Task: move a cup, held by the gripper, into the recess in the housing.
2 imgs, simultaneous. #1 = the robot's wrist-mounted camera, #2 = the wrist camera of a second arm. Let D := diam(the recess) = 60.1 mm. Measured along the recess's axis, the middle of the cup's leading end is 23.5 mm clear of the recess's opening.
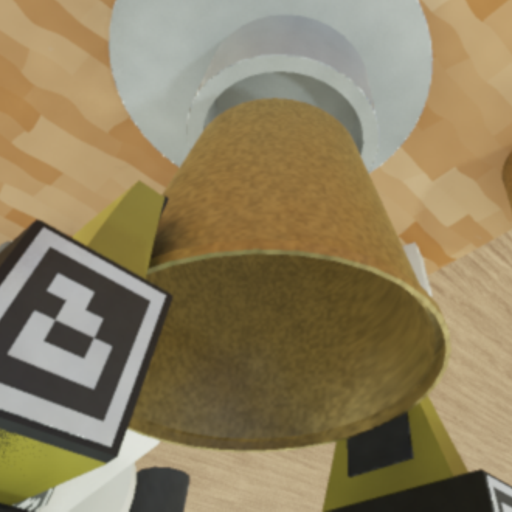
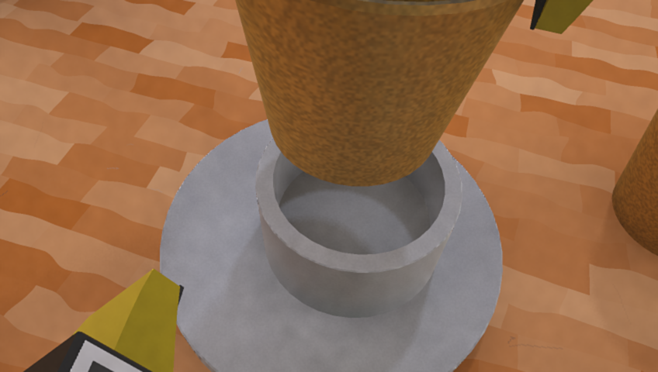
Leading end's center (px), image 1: (277, 169)
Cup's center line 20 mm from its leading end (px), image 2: (360, 69)
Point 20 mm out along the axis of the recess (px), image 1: (280, 178)
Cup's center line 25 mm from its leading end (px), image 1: (274, 226)
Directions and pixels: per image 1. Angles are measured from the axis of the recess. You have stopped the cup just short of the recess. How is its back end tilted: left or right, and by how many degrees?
Right, 2.0°
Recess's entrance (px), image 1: (284, 143)
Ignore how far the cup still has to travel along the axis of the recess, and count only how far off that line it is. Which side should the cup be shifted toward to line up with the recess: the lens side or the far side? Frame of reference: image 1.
the far side
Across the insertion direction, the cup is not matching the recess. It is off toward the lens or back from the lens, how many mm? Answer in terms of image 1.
Toward the lens, 6.5 mm.
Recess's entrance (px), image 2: (359, 177)
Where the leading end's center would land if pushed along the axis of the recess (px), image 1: (282, 129)
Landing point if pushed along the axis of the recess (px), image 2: (348, 165)
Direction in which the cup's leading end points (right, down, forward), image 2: [-0.06, 0.60, 0.80]
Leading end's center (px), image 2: (353, 119)
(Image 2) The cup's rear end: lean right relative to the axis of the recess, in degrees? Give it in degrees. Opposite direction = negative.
1.5
